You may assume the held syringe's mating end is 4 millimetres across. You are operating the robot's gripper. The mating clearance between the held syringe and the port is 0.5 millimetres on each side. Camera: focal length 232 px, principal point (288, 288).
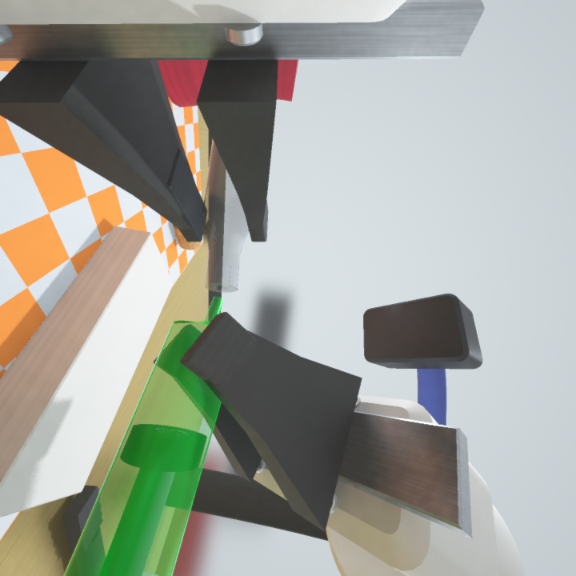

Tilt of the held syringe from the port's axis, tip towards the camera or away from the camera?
away
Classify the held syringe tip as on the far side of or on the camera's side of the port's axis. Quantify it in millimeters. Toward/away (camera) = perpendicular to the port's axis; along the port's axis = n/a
camera's side, 0.9 mm
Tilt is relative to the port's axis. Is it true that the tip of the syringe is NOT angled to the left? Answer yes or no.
yes
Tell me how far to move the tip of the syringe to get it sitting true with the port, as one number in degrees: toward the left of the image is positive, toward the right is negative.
13°
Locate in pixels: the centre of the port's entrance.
(221, 288)
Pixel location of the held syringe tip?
(218, 298)
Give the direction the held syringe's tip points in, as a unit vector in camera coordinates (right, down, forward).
[0.18, -0.87, 0.46]
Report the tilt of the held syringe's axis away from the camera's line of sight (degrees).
70°
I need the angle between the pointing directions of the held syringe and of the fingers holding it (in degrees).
70°
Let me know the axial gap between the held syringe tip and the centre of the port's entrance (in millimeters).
4.0 mm
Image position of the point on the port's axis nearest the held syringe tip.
(220, 299)
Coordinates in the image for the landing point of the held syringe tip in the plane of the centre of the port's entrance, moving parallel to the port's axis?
(219, 287)
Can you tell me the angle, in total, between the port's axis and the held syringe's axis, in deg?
14°
